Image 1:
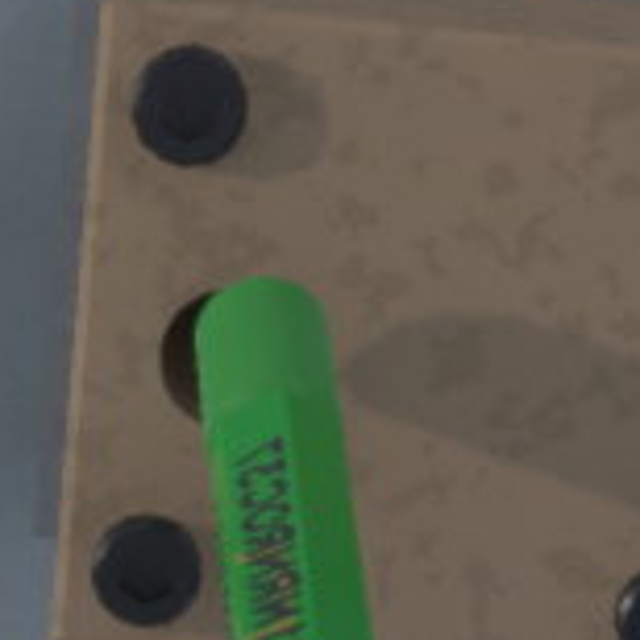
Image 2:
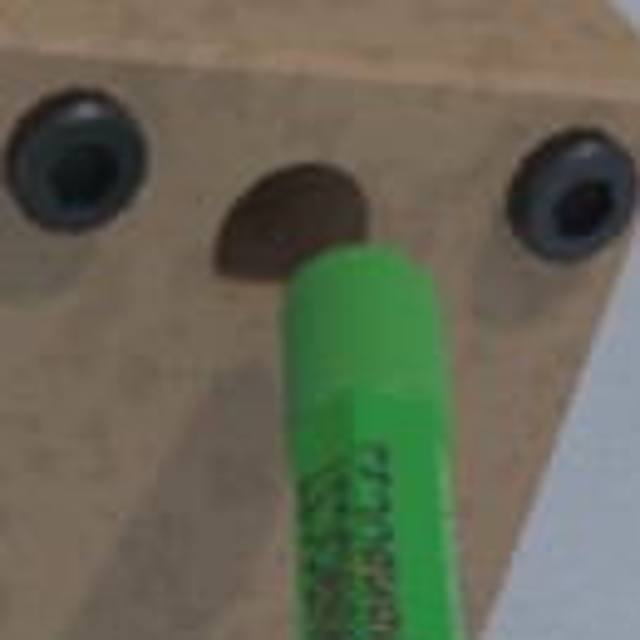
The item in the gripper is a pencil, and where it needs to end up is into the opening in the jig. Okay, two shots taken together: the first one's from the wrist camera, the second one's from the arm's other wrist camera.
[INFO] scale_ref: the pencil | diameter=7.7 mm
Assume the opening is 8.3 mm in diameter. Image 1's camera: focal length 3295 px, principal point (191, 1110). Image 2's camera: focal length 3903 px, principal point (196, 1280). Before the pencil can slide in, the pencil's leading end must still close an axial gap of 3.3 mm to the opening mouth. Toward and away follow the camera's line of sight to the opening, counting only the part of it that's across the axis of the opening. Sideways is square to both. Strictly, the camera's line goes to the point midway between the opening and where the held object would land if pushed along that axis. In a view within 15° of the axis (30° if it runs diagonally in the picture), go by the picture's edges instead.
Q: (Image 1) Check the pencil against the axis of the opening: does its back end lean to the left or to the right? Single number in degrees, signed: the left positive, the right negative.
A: -3

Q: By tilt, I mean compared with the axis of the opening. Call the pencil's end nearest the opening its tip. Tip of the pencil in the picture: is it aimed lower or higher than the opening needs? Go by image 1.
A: higher

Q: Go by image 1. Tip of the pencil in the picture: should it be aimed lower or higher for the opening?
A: lower

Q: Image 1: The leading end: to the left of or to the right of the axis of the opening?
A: right

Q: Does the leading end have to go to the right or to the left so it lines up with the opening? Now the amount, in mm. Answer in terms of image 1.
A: 1.8 mm left

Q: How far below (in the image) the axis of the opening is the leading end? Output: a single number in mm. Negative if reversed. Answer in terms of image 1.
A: -2.5

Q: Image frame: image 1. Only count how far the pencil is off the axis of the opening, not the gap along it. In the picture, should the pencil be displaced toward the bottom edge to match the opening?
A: Yes
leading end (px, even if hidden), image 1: (261, 326)
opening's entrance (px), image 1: (229, 359)
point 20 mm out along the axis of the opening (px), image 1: (235, 428)
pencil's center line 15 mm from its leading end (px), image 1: (278, 470)
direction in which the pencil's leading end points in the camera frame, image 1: [-0.05, -0.70, 0.71]
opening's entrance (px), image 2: (292, 240)
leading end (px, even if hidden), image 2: (357, 305)
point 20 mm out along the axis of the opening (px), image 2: (464, 467)
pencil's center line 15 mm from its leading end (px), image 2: (370, 482)
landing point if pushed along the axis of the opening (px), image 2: (331, 271)
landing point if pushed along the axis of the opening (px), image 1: (259, 316)
